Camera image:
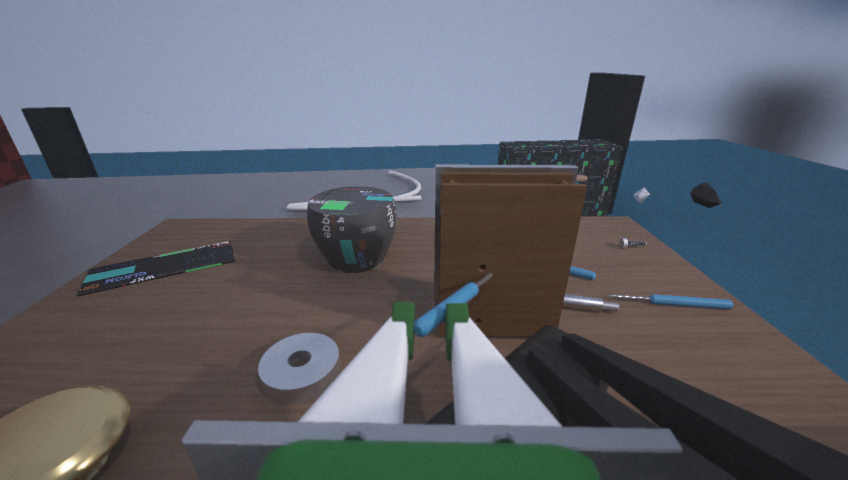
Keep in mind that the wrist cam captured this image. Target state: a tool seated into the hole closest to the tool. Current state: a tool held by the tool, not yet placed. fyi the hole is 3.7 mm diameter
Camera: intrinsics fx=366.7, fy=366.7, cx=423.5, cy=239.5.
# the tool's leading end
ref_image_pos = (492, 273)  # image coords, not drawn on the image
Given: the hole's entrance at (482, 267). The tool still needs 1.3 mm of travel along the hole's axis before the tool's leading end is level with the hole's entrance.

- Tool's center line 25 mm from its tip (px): (474, 287)
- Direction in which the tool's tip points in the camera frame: [0.50, -0.18, 0.85]
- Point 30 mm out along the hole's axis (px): (490, 300)
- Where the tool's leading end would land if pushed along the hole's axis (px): (492, 272)
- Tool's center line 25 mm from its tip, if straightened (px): (500, 301)
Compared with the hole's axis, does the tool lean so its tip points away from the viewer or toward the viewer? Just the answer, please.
Away
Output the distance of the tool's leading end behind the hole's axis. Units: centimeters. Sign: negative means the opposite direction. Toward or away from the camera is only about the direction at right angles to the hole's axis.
+0.43
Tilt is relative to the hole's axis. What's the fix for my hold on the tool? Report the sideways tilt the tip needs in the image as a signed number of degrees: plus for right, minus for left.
-23.7°
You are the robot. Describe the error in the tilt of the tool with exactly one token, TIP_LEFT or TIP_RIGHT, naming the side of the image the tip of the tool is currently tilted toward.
TIP_RIGHT
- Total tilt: 31.9°
